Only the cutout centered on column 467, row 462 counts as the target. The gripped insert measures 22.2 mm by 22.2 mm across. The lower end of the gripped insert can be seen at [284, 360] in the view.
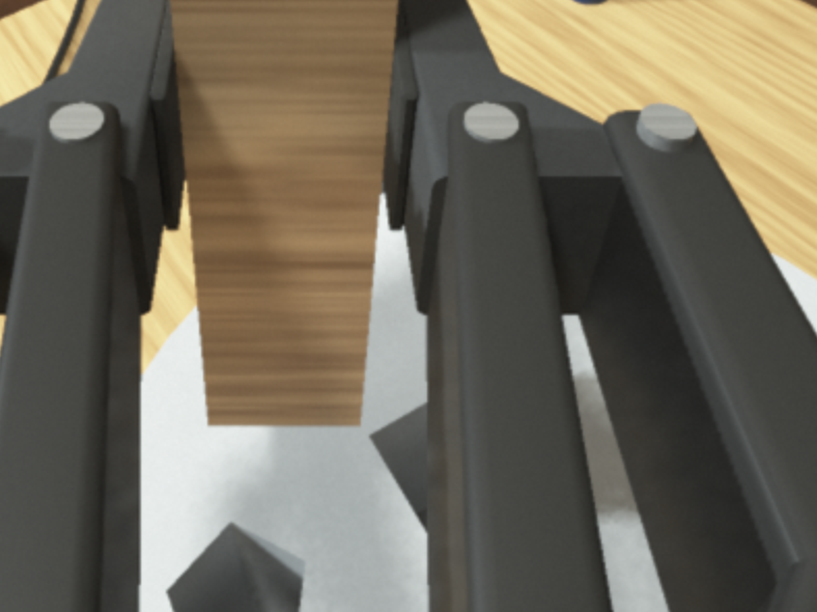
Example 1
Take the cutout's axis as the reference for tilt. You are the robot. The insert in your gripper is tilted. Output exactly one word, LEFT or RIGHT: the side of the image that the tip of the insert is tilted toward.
LEFT
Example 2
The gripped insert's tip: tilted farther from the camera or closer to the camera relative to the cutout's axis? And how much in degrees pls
closer, 3°
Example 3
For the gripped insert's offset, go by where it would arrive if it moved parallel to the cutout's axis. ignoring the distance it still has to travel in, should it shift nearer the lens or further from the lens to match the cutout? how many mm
nearer the lens, 5 mm
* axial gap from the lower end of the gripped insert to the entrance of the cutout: 24 mm
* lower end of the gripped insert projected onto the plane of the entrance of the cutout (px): [297, 435]
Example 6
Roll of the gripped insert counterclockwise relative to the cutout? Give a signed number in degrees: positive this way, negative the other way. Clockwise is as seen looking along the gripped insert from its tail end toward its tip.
-27
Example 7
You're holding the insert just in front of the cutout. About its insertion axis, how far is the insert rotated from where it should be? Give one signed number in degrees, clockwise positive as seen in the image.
+27°
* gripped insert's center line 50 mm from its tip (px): [284, 121]
